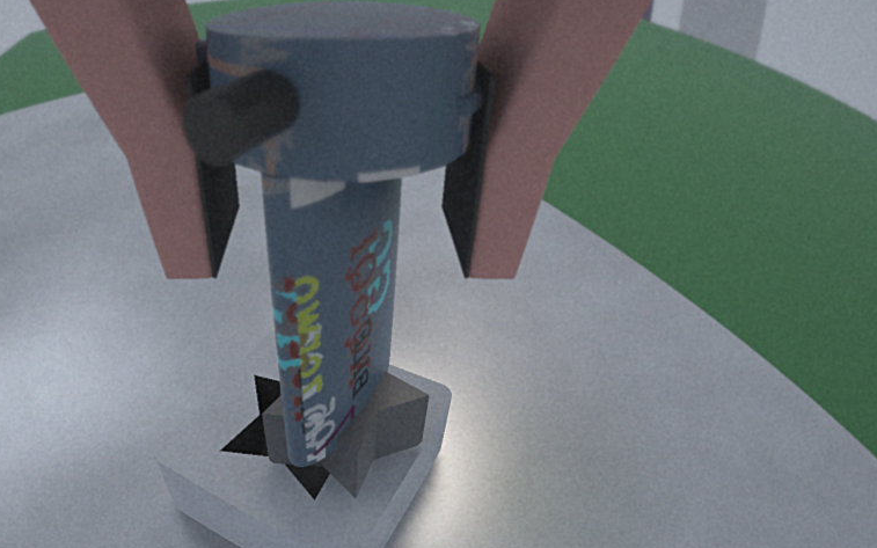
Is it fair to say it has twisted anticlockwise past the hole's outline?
Yes
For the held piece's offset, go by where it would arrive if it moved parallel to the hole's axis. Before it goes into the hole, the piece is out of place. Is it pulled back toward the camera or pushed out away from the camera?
Pulled back
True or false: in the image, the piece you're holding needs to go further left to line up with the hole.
True
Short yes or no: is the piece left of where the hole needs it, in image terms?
No
